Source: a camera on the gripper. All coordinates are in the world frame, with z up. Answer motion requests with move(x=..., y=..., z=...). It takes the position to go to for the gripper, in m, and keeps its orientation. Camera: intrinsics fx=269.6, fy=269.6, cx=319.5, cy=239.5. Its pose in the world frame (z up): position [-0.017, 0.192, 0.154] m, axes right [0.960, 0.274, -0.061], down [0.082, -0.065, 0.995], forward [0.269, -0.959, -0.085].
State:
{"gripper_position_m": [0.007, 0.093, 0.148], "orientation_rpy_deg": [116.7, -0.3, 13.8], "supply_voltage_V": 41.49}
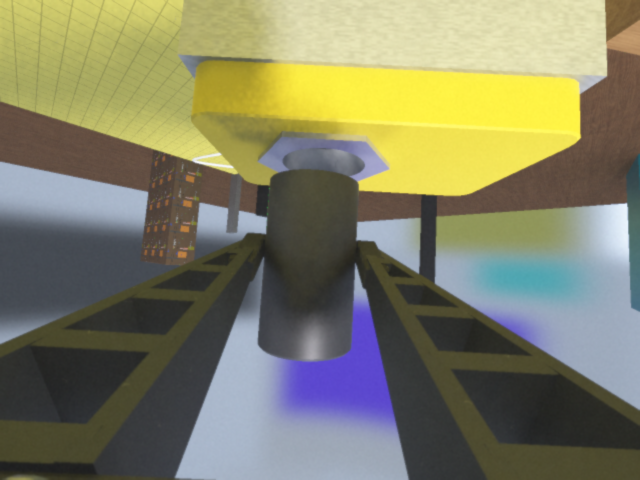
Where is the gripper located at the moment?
[0.007, 0.093, 0.148]

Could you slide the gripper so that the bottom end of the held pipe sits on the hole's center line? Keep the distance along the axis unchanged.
move(x=0.012, y=0.085, z=0.148)

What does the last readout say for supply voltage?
41.49 V
